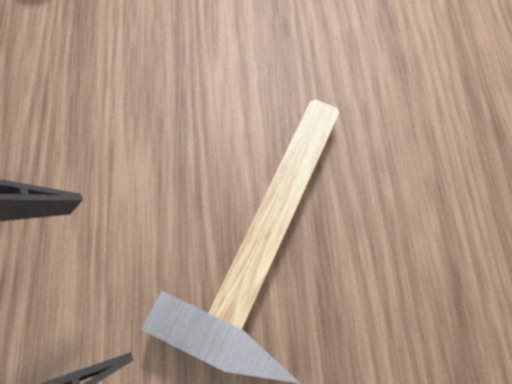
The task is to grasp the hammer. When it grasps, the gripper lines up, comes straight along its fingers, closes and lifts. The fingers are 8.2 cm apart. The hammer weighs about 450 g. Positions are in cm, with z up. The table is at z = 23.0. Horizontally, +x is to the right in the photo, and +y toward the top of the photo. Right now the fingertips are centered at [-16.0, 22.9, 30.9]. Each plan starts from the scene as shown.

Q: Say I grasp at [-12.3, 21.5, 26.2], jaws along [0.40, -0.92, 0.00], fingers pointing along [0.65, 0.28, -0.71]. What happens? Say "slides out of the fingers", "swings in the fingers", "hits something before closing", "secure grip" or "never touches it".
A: never touches it

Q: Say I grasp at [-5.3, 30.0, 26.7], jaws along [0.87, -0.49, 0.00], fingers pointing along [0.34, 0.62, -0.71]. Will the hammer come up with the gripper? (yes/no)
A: no

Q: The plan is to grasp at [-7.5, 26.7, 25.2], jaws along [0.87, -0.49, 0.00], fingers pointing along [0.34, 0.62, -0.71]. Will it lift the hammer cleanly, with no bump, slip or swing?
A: No

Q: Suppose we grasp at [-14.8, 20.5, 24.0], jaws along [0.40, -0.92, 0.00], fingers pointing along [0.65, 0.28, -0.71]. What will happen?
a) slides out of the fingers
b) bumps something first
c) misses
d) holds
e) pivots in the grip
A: a

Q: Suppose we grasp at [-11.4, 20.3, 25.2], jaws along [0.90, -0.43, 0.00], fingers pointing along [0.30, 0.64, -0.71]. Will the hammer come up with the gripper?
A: No.

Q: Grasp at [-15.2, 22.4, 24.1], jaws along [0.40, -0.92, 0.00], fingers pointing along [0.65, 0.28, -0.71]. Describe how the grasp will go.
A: It slips out as the fingers close.

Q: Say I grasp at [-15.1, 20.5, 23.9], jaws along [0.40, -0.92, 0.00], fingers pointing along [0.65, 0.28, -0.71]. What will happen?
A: It slips out as the fingers close.
